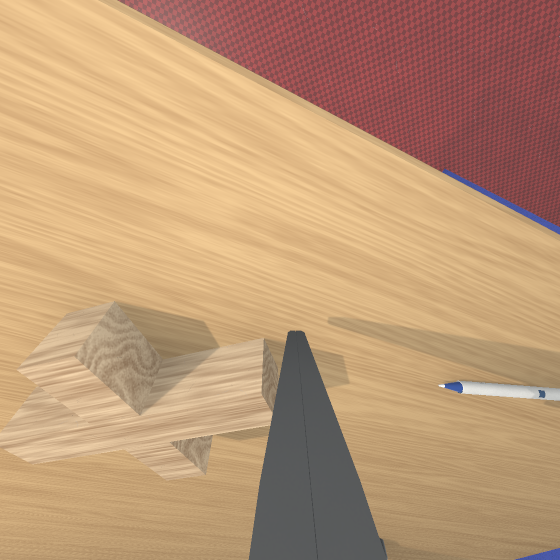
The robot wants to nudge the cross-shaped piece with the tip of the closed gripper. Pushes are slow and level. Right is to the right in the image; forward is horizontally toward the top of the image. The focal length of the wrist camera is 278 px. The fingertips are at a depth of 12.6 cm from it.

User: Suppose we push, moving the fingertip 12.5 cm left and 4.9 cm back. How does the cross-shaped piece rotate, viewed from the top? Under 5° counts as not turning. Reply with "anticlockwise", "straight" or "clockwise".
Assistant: anticlockwise
